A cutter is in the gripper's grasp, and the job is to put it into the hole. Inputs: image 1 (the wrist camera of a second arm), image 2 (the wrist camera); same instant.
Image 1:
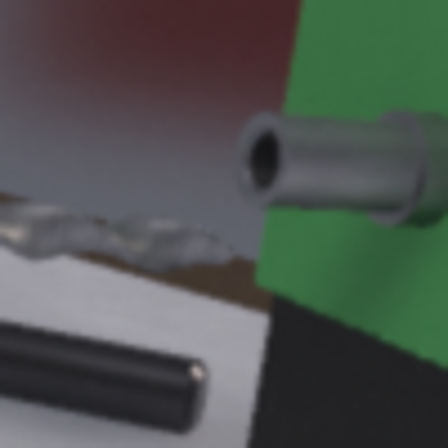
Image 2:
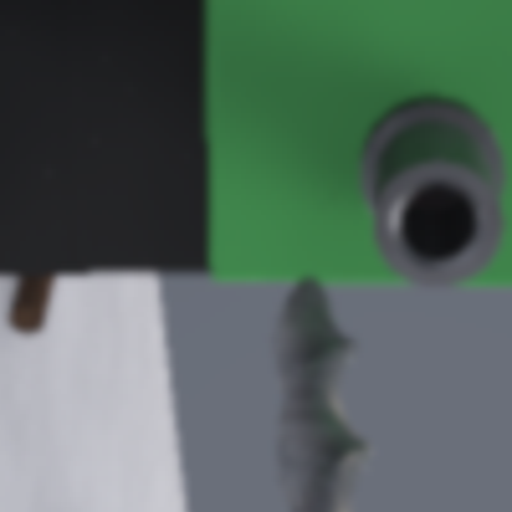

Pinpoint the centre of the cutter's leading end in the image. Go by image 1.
[214, 252]
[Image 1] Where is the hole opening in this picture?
[260, 160]
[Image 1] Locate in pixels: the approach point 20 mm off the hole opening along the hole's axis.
[151, 153]
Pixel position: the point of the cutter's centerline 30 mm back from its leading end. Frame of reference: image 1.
[53, 233]
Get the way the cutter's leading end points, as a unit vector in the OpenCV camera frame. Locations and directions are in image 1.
[0.87, 0.04, 0.50]
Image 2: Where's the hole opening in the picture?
[438, 225]
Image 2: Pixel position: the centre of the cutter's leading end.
[313, 312]
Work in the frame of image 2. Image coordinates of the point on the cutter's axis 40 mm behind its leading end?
[328, 499]
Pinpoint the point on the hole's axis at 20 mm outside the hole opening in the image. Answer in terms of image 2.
[443, 276]
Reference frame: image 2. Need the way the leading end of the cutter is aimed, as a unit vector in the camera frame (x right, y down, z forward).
[-0.08, -0.56, 0.82]
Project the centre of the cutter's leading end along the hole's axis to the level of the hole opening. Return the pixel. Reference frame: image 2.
[318, 284]
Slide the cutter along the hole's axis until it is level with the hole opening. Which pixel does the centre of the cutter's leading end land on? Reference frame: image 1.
[271, 254]
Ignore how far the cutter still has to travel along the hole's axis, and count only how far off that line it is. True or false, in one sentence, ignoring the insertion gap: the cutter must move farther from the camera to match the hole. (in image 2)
False, it must not move farther from the camera.
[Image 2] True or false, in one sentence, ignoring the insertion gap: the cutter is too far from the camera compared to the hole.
True, it is too far from the camera.
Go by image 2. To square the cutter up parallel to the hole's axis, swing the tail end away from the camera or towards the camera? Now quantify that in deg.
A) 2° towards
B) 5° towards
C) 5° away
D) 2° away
B
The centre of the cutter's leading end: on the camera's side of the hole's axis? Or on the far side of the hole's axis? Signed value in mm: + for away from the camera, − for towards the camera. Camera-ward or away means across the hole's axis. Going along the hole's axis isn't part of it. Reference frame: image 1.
-4.8
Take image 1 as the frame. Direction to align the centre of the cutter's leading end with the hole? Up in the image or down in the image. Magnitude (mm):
Up, 14.6 mm
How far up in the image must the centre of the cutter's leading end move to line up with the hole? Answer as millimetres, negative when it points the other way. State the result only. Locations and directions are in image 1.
14.6
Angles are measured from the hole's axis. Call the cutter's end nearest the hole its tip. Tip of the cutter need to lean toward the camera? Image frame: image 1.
Yes
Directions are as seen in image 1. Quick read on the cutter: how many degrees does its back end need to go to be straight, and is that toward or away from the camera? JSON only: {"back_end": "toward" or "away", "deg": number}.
{"back_end": "away", "deg": 6}
